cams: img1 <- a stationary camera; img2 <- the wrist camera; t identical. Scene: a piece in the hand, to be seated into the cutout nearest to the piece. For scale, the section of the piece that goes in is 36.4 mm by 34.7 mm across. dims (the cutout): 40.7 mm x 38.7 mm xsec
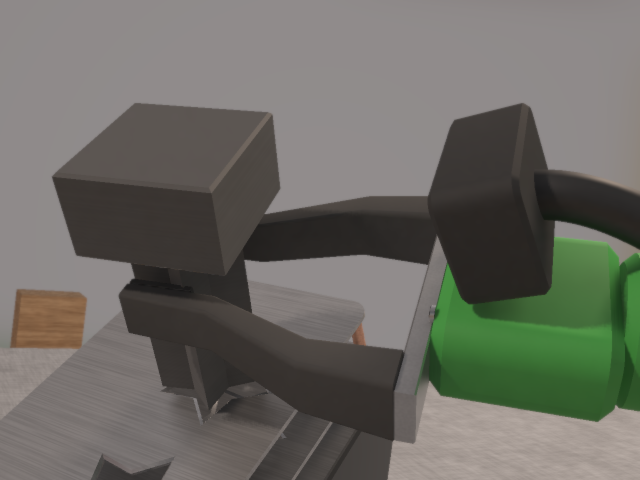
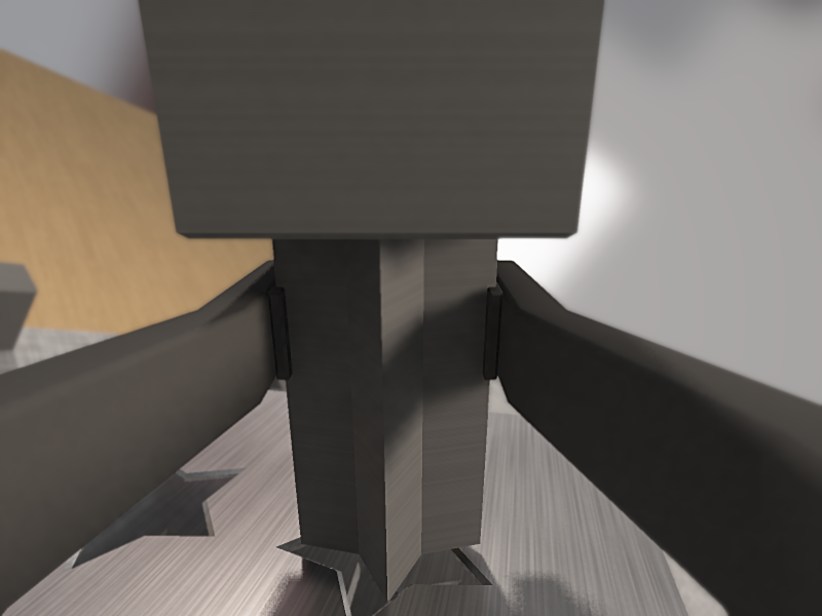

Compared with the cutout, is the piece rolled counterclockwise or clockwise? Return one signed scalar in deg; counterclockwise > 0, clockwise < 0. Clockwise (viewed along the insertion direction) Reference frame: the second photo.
13

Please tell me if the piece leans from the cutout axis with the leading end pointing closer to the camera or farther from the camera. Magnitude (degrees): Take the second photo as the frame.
Farther, 7°

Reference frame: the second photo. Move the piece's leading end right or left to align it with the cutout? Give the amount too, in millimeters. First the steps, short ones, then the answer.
Leading end at [391, 522], cutout at [388, 540]
Gap along the axis ≈ 2.6 mm
Pushed straight in, it lands at [391, 532]
Its miss has a component of 3.2 px right
Scale that way ≈ 4.69 px/mm
Offset = 3.2 / 4.69 = 0.7 mm
Final answer: Left, 0.7 mm

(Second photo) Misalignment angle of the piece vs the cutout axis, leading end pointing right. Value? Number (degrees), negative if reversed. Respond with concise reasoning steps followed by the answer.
Leading end at [391, 522]
50 mm back along its center line: [388, 302]
If it were straight, that would be at [390, 293]
The difference has a component of 2.8 px left
At about 5.36 px/mm, that's 2.8 / 5.36 = 0.5 mm
Its tail end leans asin(0.5 / 50) = 1° that way, so its leading end points right
Final answer: 1

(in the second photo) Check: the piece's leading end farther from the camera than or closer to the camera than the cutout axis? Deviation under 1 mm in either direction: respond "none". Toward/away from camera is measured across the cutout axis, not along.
Farther

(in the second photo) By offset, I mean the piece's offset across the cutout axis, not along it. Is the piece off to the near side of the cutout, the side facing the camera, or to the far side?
far
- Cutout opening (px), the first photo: [221, 378]
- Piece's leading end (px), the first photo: [213, 371]
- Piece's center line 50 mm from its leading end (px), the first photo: [192, 263]
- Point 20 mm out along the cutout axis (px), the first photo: [207, 337]
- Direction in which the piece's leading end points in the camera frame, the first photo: [0.06, 0.82, 0.57]
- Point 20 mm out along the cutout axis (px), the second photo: [388, 454]
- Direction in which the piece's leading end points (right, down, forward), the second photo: [0.00, 0.94, 0.33]
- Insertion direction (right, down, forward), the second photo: [0.00, 0.98, 0.21]
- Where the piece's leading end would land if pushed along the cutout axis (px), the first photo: [215, 376]

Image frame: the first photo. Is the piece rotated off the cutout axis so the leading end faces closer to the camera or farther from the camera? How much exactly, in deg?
Farther, 4°

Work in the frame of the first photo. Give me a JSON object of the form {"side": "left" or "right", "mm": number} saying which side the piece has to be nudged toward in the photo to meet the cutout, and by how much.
{"side": "right", "mm": 1.8}

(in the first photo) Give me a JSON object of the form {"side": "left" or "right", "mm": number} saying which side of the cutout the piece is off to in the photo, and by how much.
{"side": "left", "mm": 1.8}
